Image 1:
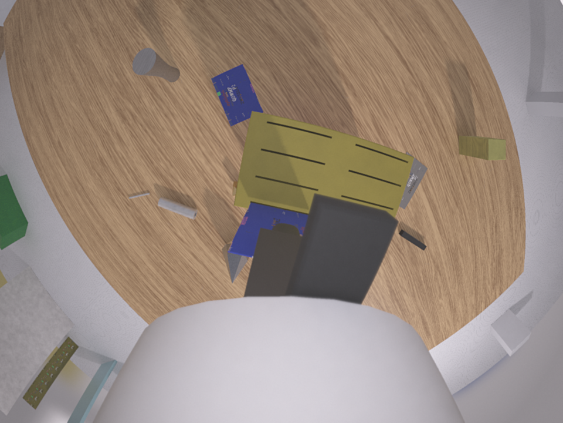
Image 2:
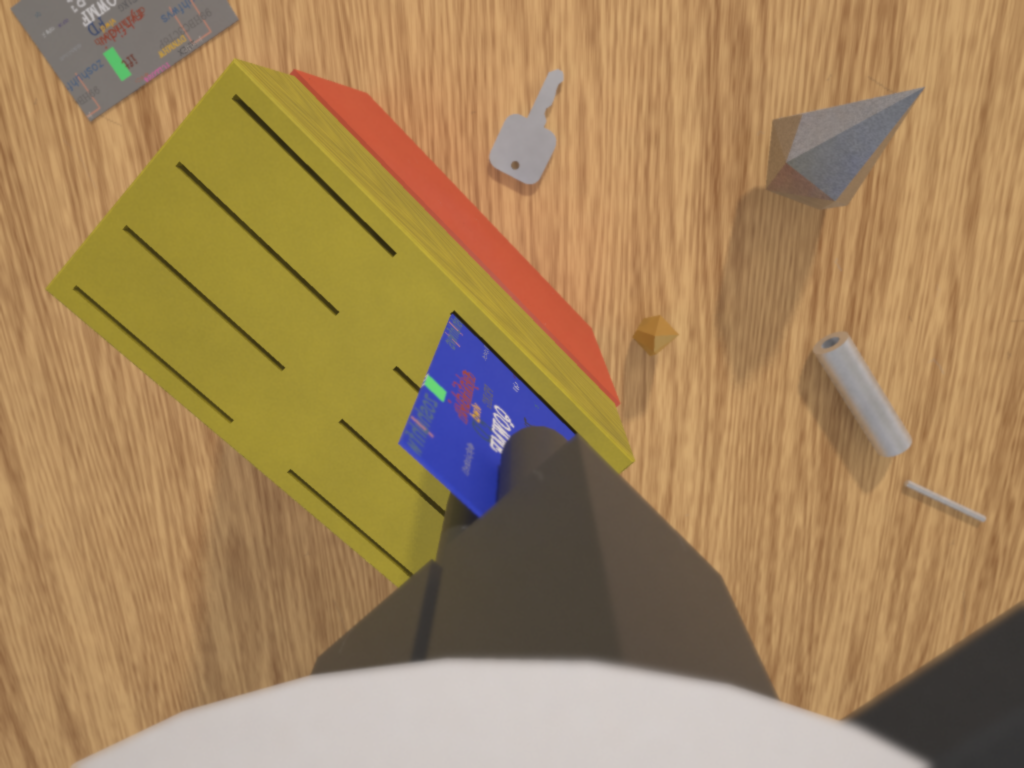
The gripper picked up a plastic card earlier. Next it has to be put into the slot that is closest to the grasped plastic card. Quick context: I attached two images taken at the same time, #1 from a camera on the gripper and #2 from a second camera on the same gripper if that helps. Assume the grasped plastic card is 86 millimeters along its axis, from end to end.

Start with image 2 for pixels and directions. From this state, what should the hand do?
It's lined up and straight, so slide it straight in.
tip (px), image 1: [281, 209]
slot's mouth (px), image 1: [281, 208]
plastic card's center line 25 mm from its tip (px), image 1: [281, 220]
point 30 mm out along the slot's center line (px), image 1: [280, 220]
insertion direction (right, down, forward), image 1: [0.01, -0.32, 0.95]
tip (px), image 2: [520, 383]
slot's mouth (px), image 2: [521, 380]
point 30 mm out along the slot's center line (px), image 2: [521, 420]
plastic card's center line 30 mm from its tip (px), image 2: [520, 423]
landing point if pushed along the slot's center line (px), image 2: [520, 379]
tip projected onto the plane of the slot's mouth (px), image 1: [281, 208]
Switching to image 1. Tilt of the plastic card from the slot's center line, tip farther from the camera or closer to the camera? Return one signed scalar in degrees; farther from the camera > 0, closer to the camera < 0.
0
